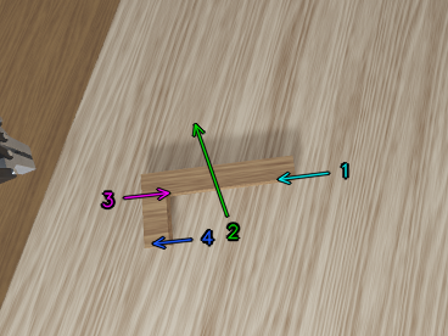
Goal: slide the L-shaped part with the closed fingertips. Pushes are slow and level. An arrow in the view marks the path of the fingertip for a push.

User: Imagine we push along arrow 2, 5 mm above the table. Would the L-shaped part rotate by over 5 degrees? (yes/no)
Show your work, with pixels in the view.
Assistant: The push goes from [227, 215] to [195, 124].
In the view, it goes mostly up.
The center of mass is at [204, 187].
The push's line passes right of the center of mass.
Pushing up, right of the center of mass, turns it counterclockwise.
Answer: yes
